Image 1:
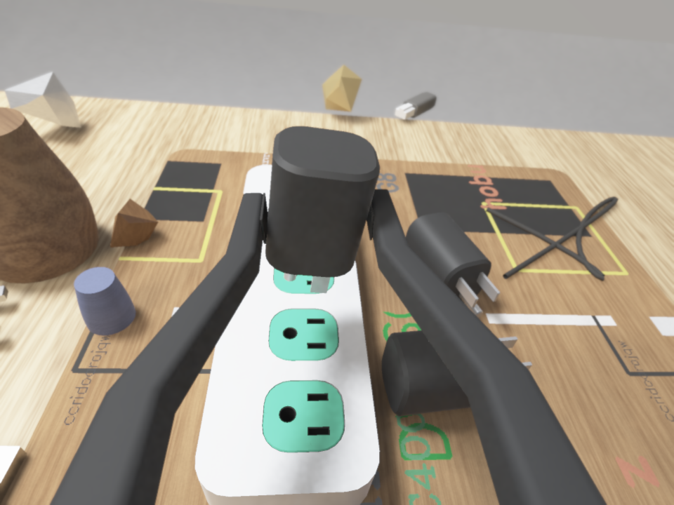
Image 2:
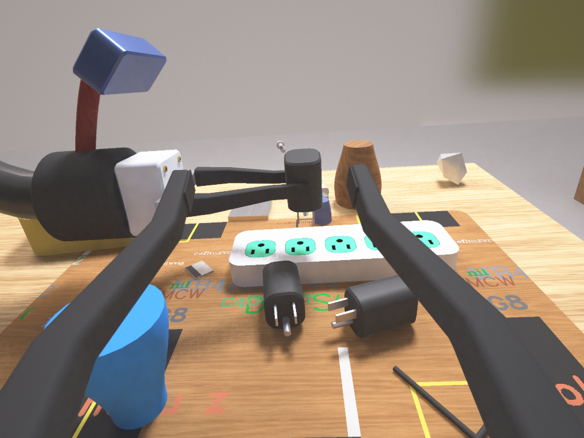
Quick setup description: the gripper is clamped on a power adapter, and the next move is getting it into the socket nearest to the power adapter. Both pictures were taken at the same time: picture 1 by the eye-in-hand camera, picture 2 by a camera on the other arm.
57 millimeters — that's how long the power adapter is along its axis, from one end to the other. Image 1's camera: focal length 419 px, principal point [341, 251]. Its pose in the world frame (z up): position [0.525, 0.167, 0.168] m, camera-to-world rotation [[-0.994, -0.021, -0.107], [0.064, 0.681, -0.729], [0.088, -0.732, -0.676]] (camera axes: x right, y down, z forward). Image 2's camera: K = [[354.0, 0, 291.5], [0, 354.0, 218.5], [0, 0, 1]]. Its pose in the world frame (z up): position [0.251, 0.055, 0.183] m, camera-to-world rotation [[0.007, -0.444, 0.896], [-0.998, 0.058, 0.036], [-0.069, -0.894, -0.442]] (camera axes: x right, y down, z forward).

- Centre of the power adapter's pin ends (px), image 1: [304, 278]
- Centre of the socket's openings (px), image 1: [304, 333]
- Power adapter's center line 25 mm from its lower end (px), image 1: [313, 230]
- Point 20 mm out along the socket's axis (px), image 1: [305, 302]
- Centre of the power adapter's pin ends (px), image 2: [305, 218]
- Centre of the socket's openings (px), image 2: [300, 246]
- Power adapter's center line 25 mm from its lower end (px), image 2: [304, 192]
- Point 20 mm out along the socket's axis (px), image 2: [298, 226]
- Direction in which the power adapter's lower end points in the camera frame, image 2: [0.07, 0.85, 0.52]
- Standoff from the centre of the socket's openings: 0.0265 m
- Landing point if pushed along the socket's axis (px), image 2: [307, 245]
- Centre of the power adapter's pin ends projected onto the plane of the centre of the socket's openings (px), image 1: [303, 321]

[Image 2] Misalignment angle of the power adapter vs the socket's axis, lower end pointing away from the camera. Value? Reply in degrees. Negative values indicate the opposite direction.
5

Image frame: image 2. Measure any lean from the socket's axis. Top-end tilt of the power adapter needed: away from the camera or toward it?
The top end needs tilting 5° away from the camera.

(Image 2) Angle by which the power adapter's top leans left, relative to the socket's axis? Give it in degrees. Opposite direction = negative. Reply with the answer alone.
0

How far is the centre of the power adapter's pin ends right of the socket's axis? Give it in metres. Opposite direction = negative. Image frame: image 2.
0.0064

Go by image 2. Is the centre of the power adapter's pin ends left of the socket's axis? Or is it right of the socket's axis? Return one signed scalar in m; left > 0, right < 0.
-0.0064

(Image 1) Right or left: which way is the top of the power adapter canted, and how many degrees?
Right, 5 degrees

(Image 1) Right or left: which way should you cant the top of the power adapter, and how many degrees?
Left, 5 degrees
